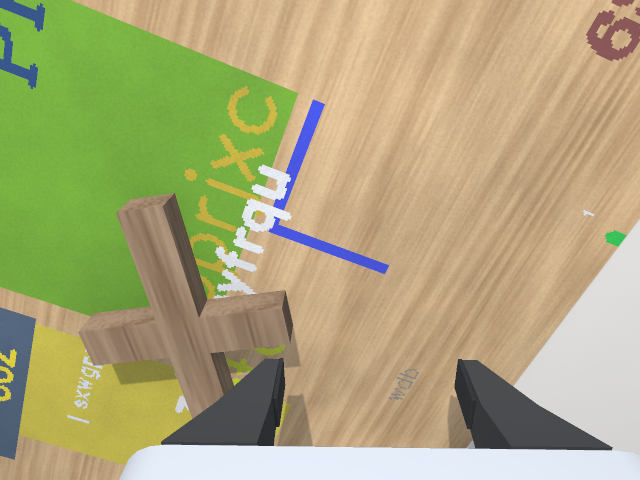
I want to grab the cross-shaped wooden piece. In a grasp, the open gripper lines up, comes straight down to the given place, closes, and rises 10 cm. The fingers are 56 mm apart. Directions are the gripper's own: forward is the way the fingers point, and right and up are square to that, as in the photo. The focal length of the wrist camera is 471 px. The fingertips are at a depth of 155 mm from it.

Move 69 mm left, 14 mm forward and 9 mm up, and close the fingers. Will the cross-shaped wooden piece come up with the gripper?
No

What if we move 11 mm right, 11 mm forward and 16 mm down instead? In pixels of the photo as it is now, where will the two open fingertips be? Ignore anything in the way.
(319, 385) and (475, 386)

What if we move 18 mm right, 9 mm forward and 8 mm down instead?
(339, 373) and (499, 374)

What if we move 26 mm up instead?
(279, 305) and (464, 305)
